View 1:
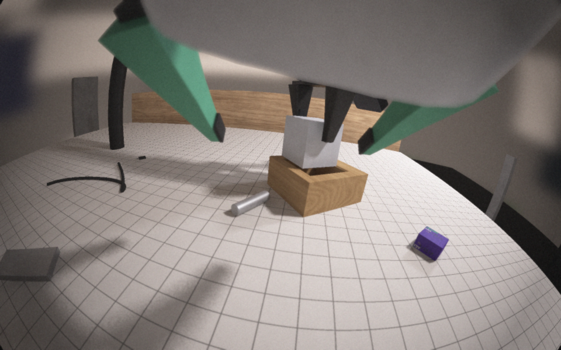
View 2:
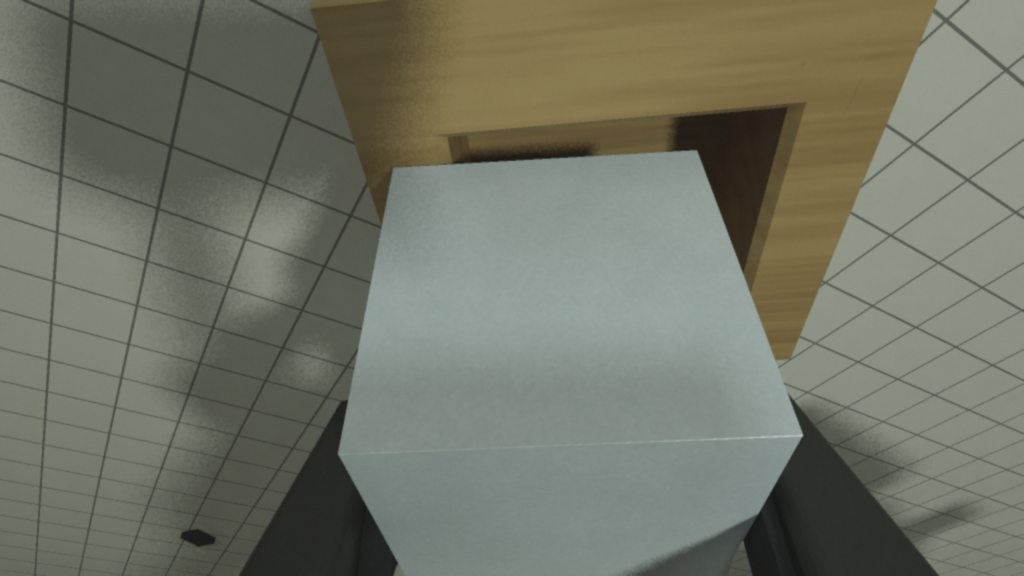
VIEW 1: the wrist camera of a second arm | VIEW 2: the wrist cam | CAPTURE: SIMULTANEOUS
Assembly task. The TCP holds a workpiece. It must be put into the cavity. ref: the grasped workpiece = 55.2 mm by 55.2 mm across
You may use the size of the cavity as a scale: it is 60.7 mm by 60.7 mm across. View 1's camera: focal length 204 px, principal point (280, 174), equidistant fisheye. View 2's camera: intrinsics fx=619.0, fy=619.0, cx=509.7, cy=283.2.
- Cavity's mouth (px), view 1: (315, 164)
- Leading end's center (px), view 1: (308, 160)
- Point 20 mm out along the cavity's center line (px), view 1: (317, 150)
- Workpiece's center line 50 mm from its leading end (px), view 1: (313, 124)
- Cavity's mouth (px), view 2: (611, 251)
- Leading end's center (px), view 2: (546, 265)
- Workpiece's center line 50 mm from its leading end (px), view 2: (562, 488)
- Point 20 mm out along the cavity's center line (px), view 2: (624, 324)
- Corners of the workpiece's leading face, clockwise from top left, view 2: (393, 167), (696, 150), (660, 338), (437, 348)
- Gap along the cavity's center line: 1.3 mm
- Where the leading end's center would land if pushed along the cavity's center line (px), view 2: (546, 260)
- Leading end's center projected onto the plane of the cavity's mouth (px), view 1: (308, 161)
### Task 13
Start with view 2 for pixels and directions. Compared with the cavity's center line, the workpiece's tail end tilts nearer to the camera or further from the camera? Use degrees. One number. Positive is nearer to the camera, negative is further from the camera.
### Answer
0.3
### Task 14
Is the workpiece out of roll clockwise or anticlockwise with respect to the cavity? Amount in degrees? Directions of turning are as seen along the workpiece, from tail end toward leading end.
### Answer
Clockwise, 1.8°
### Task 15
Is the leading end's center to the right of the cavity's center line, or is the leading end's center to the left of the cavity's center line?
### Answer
Left
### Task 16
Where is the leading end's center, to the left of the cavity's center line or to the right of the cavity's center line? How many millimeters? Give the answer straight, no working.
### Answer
Left, 14.1 mm
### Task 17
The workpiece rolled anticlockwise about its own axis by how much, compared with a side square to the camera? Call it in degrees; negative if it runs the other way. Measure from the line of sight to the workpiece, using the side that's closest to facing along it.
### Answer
-1.9
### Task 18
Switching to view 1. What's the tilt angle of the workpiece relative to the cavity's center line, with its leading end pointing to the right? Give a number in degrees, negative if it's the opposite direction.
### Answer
-0.1
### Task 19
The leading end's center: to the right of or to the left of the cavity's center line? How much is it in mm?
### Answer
Left, 10.1 mm
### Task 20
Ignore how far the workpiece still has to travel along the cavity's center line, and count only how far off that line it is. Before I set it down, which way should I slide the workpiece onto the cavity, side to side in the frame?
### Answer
Right
